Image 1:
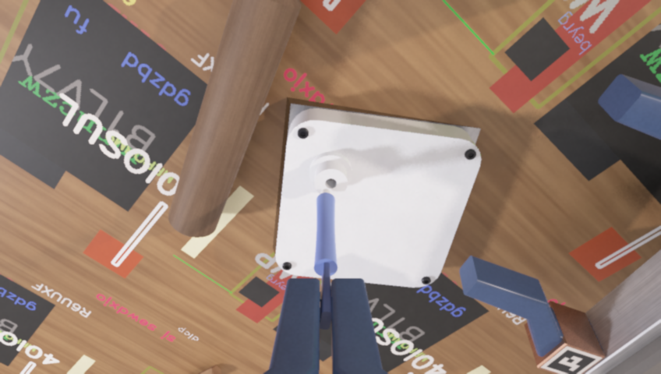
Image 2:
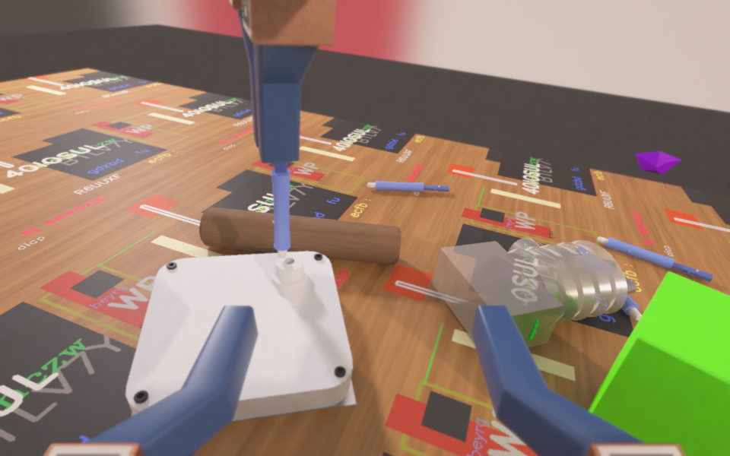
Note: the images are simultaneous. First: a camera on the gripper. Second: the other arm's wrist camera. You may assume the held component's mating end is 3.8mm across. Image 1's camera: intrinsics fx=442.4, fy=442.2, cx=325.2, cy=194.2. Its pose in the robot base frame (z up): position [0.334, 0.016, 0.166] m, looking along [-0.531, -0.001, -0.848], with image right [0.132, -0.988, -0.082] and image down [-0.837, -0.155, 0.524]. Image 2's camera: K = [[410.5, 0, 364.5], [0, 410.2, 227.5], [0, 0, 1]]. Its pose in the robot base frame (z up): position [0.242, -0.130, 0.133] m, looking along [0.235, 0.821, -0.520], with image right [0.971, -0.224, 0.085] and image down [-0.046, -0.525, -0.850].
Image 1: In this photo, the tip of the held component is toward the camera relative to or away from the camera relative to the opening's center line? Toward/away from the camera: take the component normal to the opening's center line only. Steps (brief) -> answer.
Image 1: tip at (325,192), opening at (330,183)
Image 2: tip at (282,256), opening at (289,260)
Let g be the gap along the axis, d the offset away from image 1's camera, and s the offset to the right in image 1
s ≈ -2.0 mm
In image 1 it looks 3.1 mm out along the axis: 0.51 g + 0.86 d + 0.01 s = 3.1
In image 2 it looks 2.1 mm out along the axis: 0.75 g - 0.14 d - 0.64 s = 2.1
Solving: g = 1.6 mm, d = 2.7 mm
=> Away
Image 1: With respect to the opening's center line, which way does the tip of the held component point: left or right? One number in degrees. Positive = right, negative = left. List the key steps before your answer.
Tip at (325,192)
50 mm back along its center line: (325,290)
If it were straight, that would be at (325,290)
The difference has a component of 0.0 px left
At about 3.7 px/mm, that's 0.0 / 3.7 = 0.0 mm
Its tail end leans asin(0.0 / 50) = 0° that way
=> 0
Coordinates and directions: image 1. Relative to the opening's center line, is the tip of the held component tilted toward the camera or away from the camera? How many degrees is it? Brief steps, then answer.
If it were straight, the held component would be seen about 32° from end-on
It's seen about 32° from end-on
Its tail end leans 32 - 32 = 0°
=> 0°
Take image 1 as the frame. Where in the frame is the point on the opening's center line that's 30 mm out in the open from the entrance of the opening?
(331,233)
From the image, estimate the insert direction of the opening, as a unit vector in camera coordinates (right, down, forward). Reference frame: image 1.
[0.00, -0.54, 0.84]
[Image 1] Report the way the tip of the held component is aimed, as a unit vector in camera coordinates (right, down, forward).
[0.00, -0.54, 0.84]
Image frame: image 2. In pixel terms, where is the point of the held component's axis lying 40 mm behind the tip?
(280,174)
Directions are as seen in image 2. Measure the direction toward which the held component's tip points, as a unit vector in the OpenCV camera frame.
[-0.10, 0.80, 0.59]
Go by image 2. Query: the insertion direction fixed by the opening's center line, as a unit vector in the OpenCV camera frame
[-0.10, 0.80, 0.59]
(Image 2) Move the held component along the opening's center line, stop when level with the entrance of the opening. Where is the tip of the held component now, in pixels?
(282,259)
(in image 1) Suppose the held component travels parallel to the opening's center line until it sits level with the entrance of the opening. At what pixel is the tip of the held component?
(325,189)
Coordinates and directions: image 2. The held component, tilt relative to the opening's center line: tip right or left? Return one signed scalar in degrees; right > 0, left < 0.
0
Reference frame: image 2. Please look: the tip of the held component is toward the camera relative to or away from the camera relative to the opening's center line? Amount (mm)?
Away, 1.4 mm
